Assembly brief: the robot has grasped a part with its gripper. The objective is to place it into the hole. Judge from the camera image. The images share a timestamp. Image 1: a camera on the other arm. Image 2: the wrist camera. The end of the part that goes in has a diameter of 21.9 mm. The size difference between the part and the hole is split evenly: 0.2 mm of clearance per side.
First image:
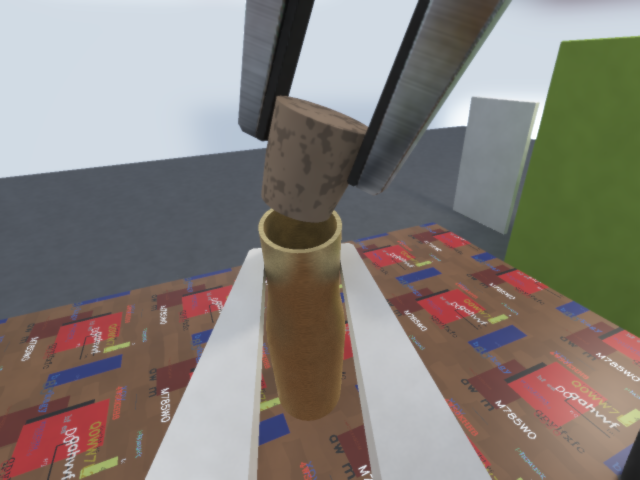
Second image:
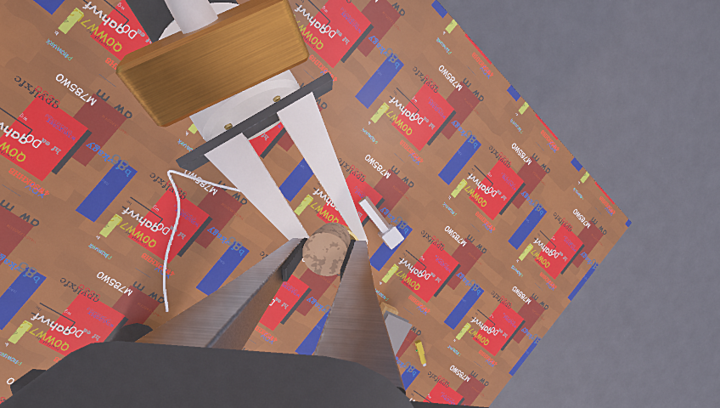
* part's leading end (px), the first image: (296, 203)
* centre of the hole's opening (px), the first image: (300, 224)
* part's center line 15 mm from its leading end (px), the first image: (314, 148)
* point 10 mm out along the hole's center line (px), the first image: (298, 196)
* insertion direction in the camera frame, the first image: [0.00, 0.74, 0.67]
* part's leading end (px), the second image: (333, 237)
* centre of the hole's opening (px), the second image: (340, 249)
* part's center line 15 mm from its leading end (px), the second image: (328, 248)
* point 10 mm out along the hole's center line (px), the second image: (340, 250)
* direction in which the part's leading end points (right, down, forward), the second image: [0.11, -0.26, 0.96]
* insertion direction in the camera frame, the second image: [-0.09, 0.08, 0.99]
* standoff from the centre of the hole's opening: 13.8 mm
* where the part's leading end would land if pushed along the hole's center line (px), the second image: (333, 237)
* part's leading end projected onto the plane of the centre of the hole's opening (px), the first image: (299, 242)

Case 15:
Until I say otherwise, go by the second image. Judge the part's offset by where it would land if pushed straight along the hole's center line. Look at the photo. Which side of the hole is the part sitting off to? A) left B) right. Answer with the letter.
A

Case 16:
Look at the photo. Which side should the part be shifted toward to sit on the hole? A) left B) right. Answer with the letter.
B

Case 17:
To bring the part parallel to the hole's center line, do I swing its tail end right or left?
right

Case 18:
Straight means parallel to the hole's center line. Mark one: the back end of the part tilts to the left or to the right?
left

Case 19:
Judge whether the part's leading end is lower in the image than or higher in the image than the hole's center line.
higher

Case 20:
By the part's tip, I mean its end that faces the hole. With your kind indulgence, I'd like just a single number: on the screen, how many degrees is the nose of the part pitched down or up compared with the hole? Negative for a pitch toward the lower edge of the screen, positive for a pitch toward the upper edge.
+20°
